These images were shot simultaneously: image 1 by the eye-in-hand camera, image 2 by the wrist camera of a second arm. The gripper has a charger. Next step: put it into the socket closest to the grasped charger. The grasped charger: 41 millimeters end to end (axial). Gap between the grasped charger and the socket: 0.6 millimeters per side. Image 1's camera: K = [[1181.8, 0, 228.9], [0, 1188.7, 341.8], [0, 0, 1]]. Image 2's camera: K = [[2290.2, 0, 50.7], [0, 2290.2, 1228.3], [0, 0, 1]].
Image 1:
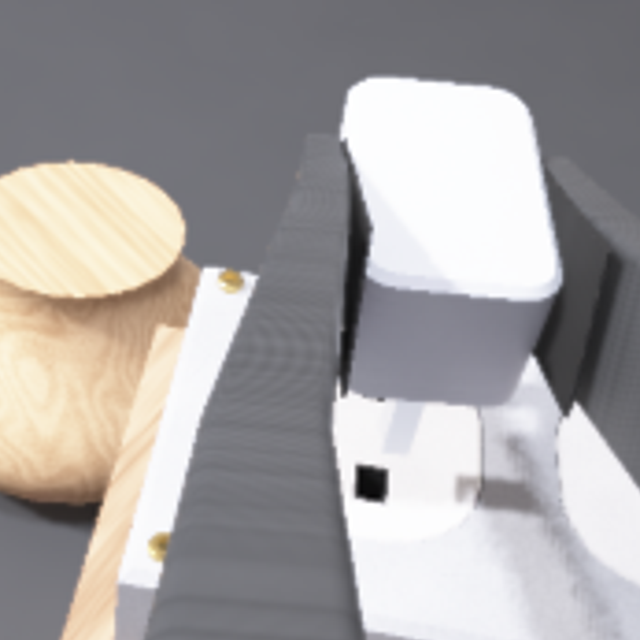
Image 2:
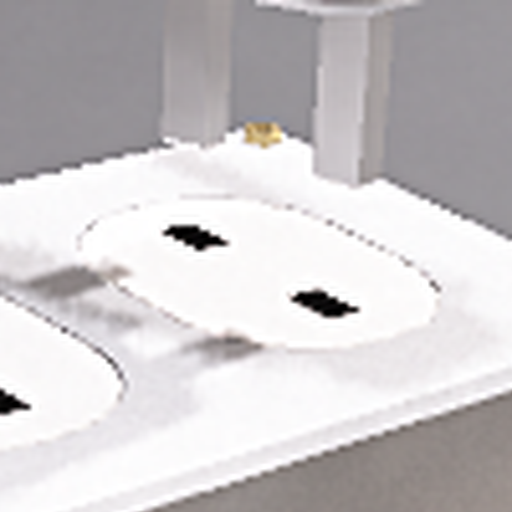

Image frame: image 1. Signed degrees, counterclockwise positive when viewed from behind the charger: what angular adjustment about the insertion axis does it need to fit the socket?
-7
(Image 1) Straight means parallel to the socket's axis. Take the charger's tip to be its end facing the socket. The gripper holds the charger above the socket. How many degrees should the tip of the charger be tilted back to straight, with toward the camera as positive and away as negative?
+6°
